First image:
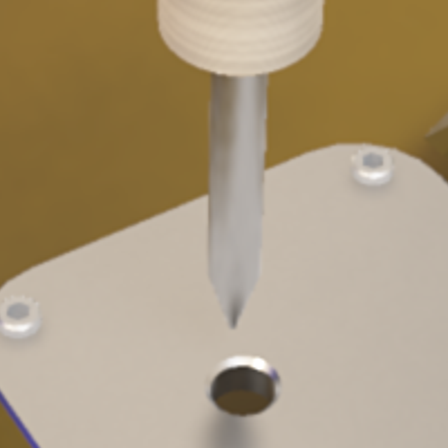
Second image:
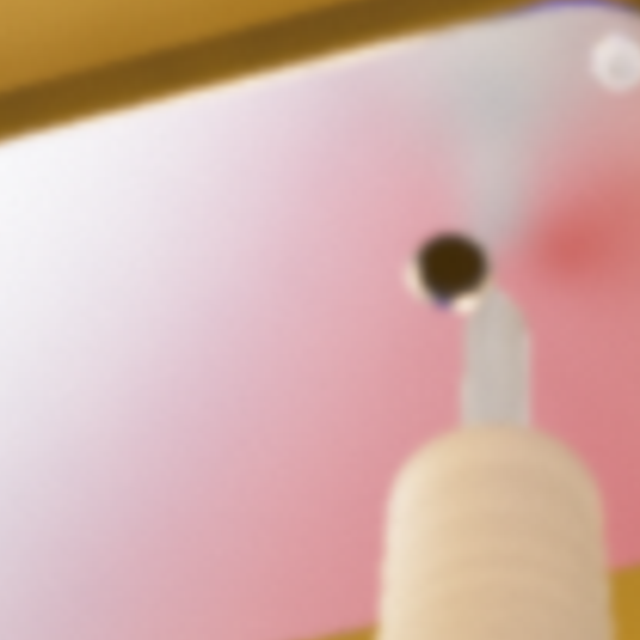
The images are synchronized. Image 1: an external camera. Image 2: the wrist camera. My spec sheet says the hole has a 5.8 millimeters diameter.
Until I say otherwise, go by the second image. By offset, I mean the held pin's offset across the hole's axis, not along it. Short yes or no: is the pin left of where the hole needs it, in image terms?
No
